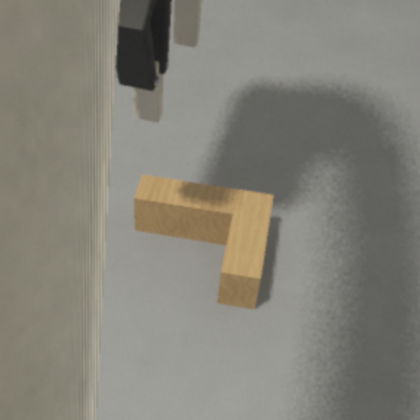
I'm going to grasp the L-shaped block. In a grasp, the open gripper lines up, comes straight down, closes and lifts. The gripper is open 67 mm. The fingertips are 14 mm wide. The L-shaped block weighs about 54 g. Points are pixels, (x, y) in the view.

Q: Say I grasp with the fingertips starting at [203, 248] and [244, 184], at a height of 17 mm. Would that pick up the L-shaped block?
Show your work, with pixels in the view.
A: Way in: clear.
The fingers overlap it by 12 mm from their tips.
Width at the pads: 26 mm
Once gripped, the pads press on it about 10° from head-on.
Weight: about 54 g
Center of mass: [217, 229], 15 mm horizontally from the middle of where it's gripped
The pads can hold that.
Answer: Yes
